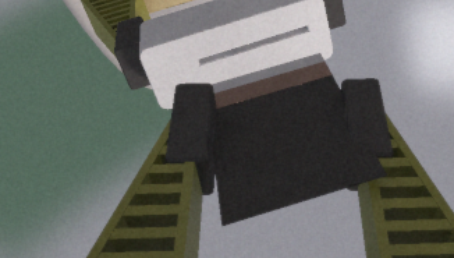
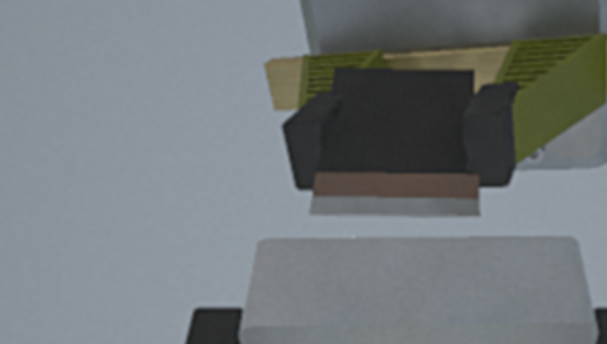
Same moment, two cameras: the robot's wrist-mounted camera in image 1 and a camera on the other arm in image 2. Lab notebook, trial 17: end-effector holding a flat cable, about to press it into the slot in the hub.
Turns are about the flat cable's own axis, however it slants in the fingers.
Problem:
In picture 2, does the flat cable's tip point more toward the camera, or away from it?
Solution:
toward
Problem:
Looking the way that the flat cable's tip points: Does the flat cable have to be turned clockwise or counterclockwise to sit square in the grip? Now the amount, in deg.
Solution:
clockwise, 11°
